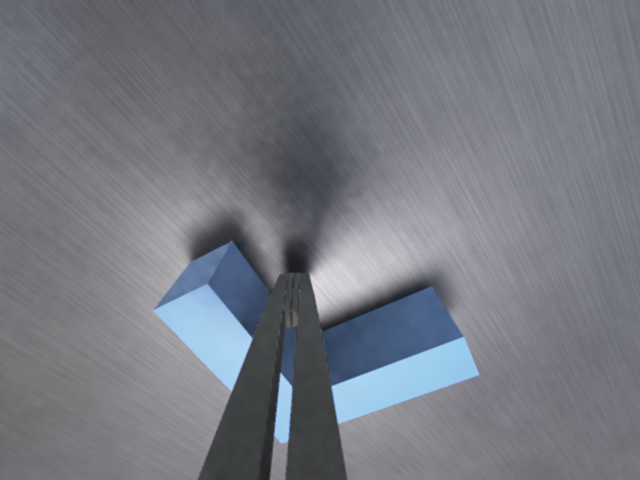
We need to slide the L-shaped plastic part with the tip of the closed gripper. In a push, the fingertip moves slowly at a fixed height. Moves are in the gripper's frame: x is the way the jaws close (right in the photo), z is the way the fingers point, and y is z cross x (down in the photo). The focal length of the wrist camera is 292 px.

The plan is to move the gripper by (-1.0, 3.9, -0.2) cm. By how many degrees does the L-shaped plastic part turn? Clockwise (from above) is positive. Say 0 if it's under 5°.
-29
